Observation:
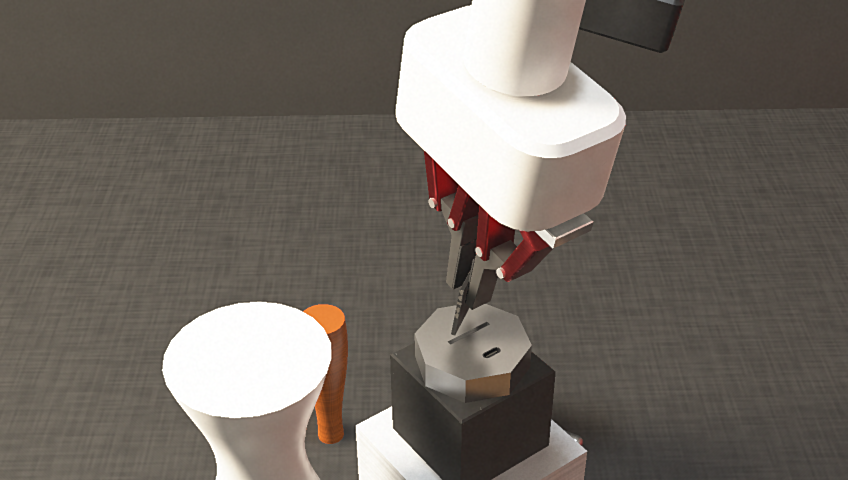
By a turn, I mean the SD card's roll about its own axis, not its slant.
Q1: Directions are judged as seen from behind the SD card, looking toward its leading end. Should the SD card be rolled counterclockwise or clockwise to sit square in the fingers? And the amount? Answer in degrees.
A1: clockwise, 32°
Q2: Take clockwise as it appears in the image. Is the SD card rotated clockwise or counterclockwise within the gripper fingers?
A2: counterclockwise
